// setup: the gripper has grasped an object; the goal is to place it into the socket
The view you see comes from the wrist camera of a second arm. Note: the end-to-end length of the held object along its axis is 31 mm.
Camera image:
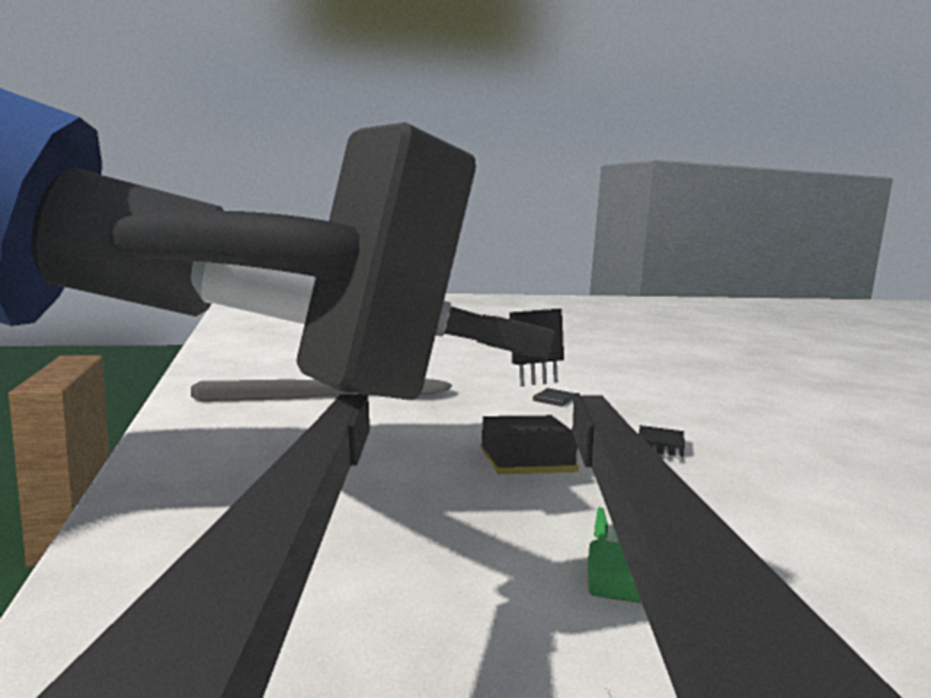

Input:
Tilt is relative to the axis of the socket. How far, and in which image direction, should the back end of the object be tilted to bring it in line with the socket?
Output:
5.8° to the right

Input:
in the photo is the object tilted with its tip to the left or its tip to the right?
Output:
right

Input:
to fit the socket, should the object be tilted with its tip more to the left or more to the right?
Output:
left
